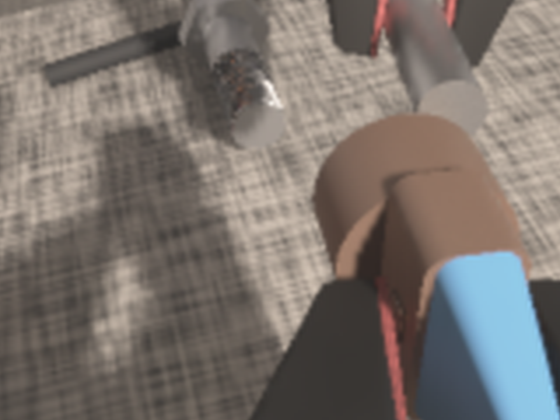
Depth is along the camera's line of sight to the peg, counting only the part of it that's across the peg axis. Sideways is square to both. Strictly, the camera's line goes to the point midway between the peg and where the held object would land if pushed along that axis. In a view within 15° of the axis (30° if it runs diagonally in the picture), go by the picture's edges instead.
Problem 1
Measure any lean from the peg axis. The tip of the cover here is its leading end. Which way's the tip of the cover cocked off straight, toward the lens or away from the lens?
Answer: Toward

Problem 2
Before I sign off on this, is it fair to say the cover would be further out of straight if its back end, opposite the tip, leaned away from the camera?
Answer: Yes

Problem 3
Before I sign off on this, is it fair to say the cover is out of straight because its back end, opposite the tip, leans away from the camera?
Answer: Yes

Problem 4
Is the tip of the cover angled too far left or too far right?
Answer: Too far left

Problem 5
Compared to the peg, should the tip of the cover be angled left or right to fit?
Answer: Right.

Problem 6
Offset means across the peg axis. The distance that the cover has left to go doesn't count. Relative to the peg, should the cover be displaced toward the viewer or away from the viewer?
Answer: Away from the viewer

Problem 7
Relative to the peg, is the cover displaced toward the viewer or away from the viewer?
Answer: Toward the viewer

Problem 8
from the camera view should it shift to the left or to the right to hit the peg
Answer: to the right

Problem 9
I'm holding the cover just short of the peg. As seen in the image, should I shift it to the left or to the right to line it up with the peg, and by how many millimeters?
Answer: To the right, 10.8 mm
